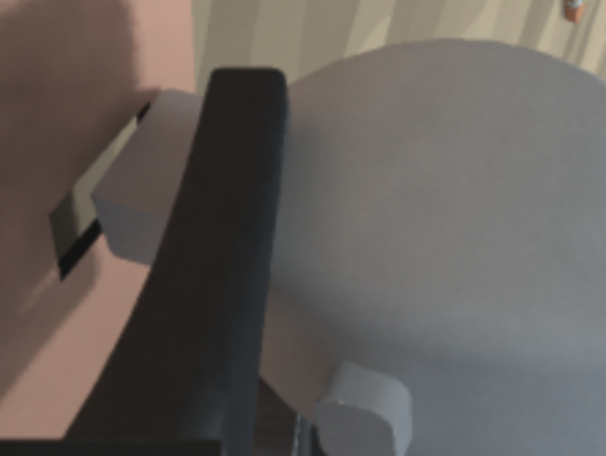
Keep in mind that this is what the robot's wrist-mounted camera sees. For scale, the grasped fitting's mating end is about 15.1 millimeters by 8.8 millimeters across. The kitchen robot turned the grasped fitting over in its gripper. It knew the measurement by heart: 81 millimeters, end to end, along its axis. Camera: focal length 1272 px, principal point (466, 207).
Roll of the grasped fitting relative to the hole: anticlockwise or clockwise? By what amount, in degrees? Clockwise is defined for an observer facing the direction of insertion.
Anticlockwise, 3°

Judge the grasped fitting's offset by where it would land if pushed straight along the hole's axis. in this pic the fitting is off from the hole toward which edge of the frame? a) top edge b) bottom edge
a

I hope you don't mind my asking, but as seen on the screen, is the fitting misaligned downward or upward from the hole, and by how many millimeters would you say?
Upward, 3 mm

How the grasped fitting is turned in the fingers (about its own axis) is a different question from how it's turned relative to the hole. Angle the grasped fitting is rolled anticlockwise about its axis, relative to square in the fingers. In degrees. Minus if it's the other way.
0

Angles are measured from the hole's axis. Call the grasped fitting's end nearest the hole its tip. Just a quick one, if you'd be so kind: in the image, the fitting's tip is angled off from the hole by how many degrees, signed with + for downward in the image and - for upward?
+8°

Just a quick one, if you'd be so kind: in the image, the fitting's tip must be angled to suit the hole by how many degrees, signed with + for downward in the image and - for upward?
-8°

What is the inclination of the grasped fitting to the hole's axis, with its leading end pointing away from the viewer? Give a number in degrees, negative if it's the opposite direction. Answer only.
4
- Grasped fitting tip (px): (136, 169)
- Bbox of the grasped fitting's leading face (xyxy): [89, 90, 177, 250]
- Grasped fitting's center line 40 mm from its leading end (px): (528, 273)
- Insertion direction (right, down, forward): [-0.91, -0.38, 0.16]
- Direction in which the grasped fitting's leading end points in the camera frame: [-0.95, -0.24, 0.21]
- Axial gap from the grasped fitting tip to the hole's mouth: 1 mm
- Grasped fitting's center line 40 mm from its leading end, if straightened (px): (512, 330)
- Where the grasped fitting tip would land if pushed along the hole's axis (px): (125, 165)
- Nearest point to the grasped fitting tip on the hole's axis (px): (116, 195)
